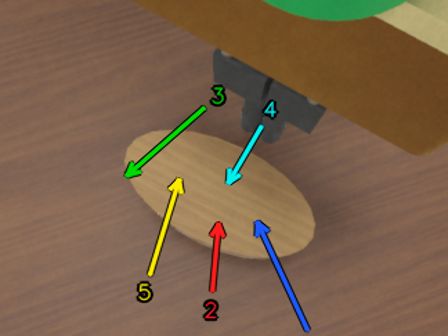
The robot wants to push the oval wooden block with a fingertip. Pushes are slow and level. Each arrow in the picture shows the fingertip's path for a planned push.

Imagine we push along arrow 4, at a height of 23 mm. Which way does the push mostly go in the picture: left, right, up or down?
down

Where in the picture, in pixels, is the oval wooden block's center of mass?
(218, 198)

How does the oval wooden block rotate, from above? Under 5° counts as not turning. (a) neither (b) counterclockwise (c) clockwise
a
